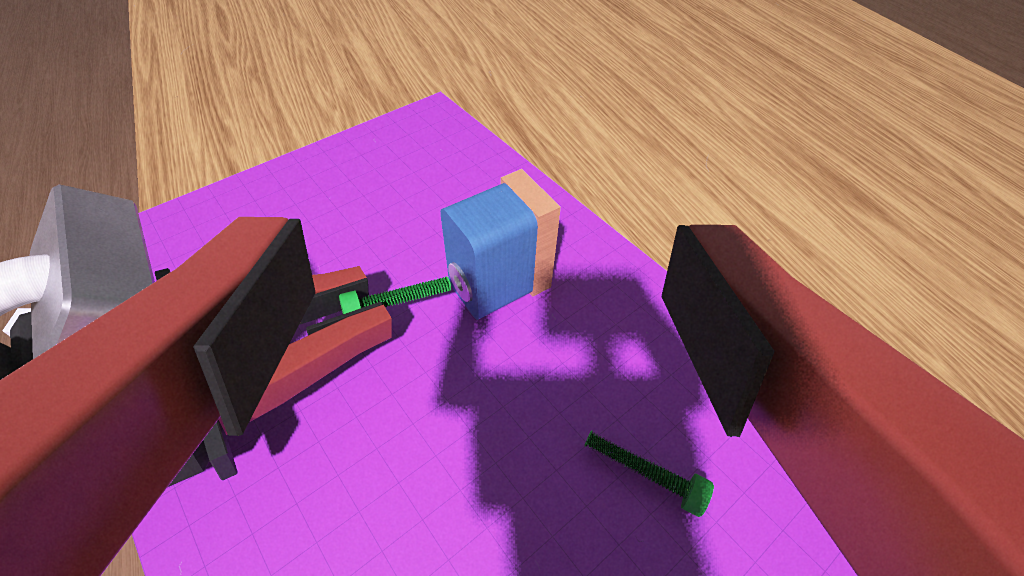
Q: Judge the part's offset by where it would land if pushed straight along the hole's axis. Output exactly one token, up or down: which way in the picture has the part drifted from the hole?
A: up

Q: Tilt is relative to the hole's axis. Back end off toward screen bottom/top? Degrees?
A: Toward screen top, 11°

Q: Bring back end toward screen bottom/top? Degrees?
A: Toward screen bottom, 11°

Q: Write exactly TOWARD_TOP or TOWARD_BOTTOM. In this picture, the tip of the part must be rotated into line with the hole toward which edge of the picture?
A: TOWARD_TOP
